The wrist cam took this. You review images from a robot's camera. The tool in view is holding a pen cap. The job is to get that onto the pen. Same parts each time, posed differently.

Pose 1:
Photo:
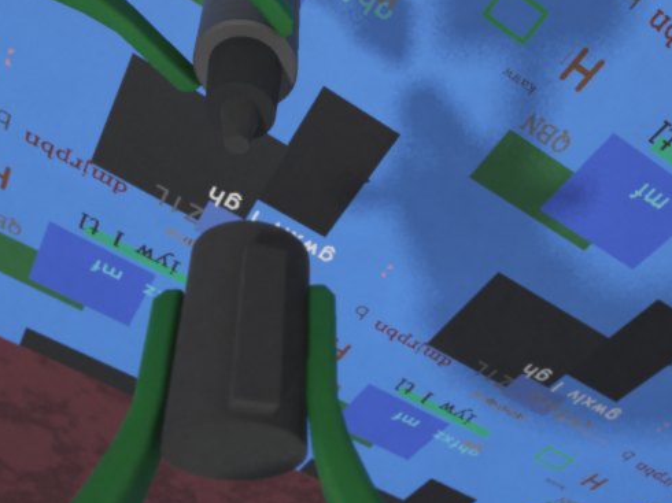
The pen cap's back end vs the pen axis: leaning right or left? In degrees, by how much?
0°

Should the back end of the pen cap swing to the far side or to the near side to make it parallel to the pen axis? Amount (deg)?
0°

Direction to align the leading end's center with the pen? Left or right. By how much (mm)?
4.1 mm left

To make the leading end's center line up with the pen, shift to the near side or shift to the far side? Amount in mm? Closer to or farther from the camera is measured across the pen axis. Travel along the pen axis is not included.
1.4 mm to the near side

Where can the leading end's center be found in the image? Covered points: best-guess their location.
(251, 259)

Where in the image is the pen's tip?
(236, 144)

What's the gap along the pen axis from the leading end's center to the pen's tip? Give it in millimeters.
24.5 mm

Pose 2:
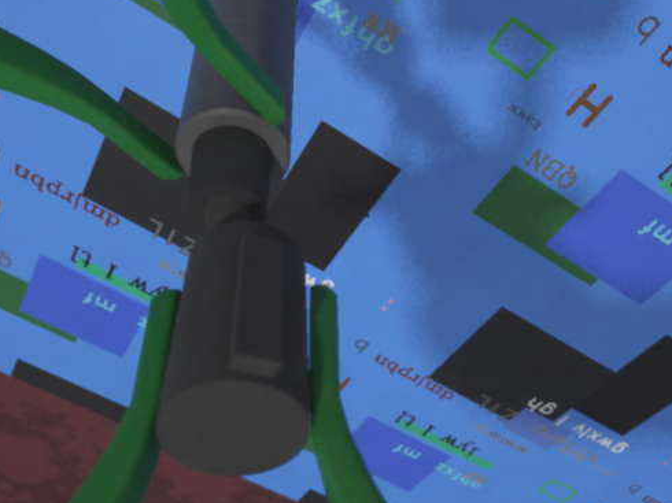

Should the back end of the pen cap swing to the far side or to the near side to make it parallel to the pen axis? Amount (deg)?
13° to the far side

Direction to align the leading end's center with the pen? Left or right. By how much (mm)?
4.2 mm left

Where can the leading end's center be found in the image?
(247, 267)

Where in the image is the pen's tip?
(221, 251)

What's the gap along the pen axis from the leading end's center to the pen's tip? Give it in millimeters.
2.7 mm

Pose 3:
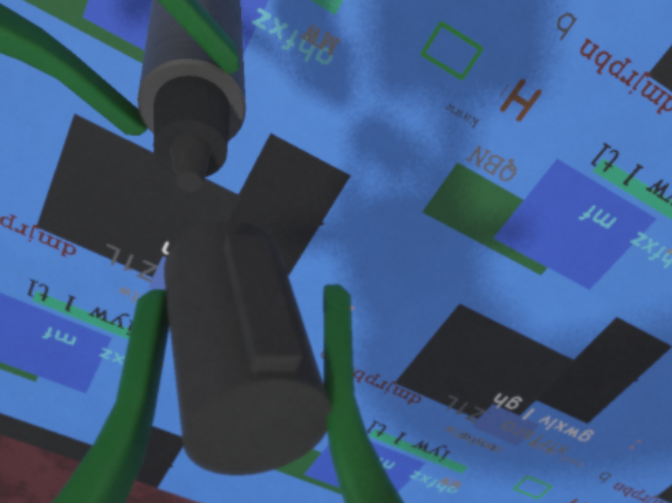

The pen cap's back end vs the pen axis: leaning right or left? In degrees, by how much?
7° right

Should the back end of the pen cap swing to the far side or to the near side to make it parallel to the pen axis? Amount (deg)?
7° to the far side

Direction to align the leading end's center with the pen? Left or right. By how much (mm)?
5.8 mm left

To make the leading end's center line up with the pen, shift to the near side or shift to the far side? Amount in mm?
1.5 mm to the near side

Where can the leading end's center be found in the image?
(224, 267)

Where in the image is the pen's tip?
(189, 181)

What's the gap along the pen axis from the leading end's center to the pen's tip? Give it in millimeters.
18.7 mm

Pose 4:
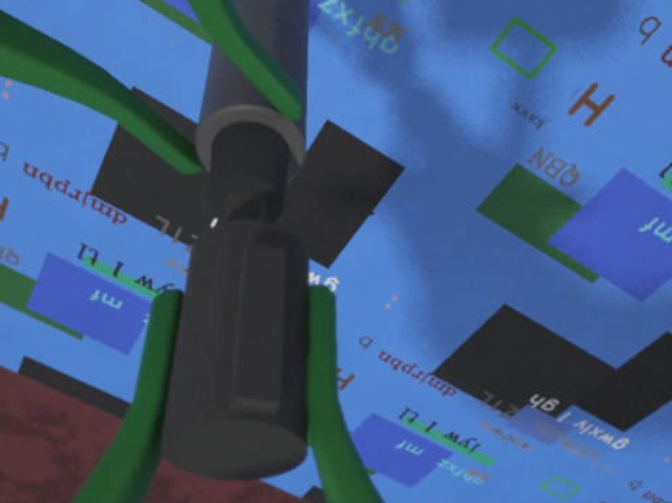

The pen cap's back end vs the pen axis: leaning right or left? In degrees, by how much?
0°

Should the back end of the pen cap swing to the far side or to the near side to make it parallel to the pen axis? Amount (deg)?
0°

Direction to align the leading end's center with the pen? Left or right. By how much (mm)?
1.6 mm left

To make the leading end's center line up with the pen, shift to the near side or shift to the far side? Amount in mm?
3.4 mm to the far side

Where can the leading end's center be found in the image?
(250, 259)

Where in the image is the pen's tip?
(242, 242)

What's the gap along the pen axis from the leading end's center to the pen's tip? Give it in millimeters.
6.3 mm

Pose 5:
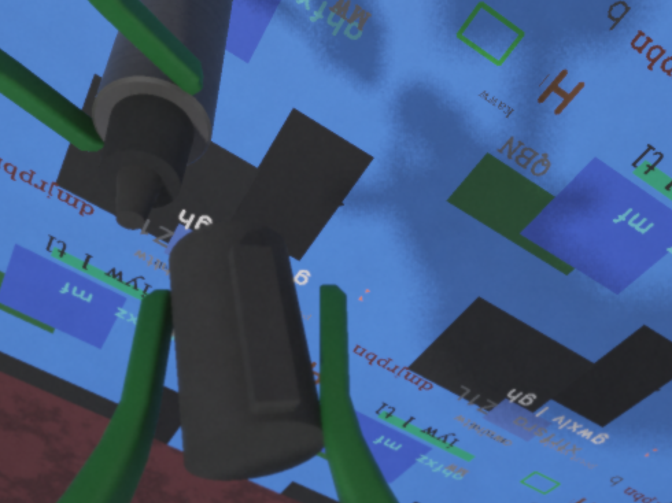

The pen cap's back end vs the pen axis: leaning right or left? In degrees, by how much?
11° right

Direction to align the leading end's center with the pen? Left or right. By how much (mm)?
15.4 mm left

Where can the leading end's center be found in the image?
(229, 258)

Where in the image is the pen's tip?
(130, 220)

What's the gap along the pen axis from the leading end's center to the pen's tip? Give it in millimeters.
5.7 mm
